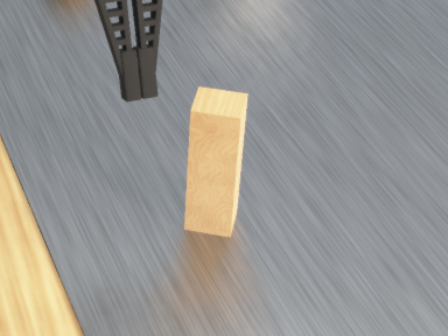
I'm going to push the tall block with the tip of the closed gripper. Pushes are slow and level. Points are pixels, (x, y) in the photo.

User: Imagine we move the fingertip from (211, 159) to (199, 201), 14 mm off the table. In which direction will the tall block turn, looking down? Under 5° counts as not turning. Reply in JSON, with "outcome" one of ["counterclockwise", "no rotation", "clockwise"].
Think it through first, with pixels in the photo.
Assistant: In the photo, it goes mostly down.
The center of mass is at (215, 163). Projected to the push's height, it's at (212, 202).
The push's line passes left of the center of mass.
Pushing down, left of the center of mass, turns it counterclockwise.
Answer: {"outcome": "counterclockwise"}
